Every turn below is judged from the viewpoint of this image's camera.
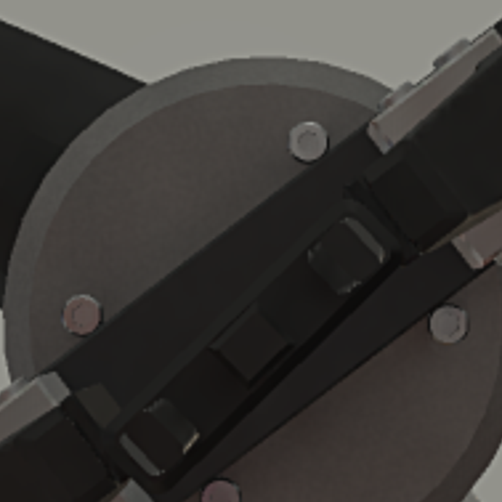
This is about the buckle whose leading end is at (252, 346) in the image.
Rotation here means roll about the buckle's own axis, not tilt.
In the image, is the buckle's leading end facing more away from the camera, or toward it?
Toward
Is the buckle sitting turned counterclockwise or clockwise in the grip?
Counterclockwise
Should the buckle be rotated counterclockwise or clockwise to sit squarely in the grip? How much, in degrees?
Clockwise, 7 degrees
